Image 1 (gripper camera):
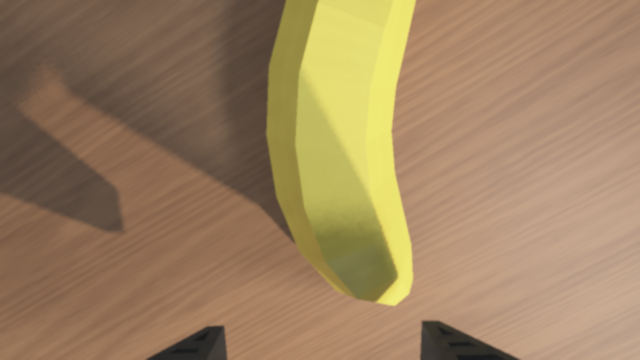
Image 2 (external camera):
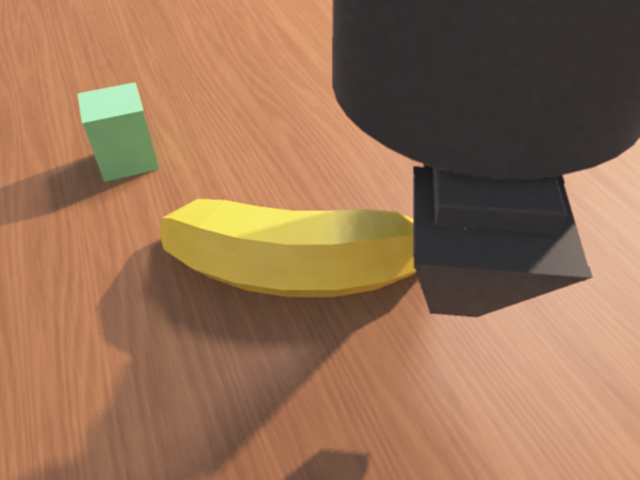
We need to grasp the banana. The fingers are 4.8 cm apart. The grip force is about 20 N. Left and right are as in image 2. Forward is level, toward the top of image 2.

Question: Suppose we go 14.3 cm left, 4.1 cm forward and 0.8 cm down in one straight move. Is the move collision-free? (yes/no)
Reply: no
